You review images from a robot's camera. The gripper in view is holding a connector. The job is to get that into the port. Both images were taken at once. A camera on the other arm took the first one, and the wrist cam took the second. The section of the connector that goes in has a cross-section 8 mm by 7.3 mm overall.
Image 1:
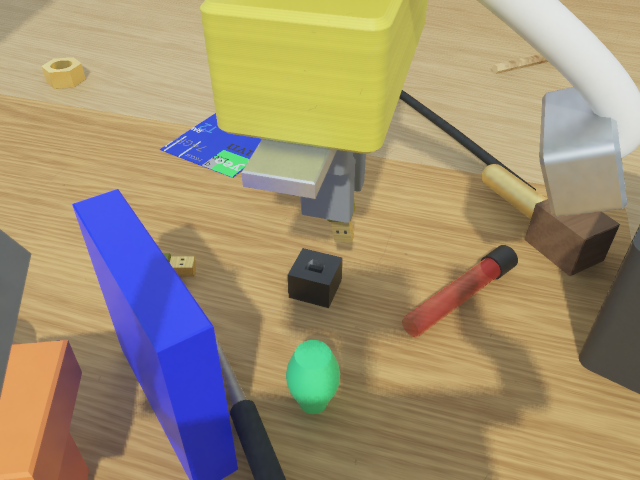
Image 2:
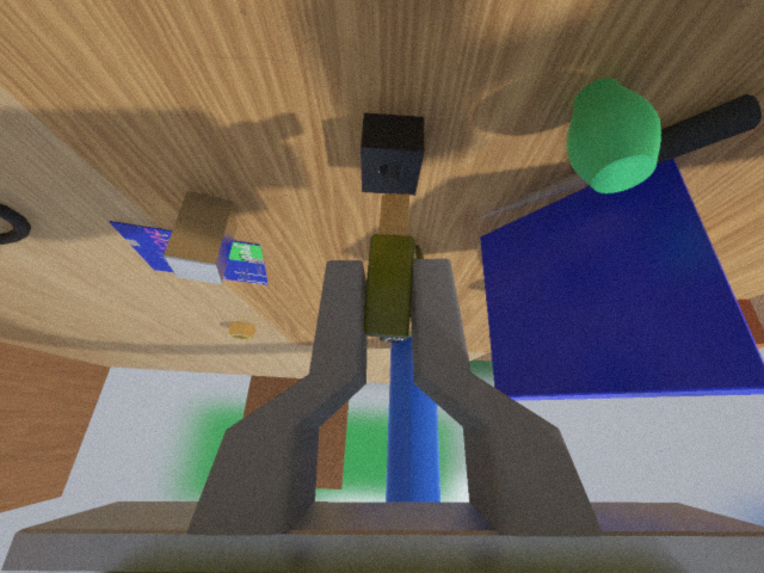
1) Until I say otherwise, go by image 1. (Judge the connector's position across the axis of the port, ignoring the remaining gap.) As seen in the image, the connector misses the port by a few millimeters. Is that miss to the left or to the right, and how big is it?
To the right, 13.4 mm
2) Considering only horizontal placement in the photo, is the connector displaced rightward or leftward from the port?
It's displaced rightward.
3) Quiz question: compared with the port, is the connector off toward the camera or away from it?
Toward it
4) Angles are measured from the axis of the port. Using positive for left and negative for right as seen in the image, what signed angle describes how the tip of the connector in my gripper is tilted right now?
-10°
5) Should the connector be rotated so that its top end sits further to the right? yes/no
yes
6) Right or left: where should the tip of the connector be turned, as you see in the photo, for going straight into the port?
left
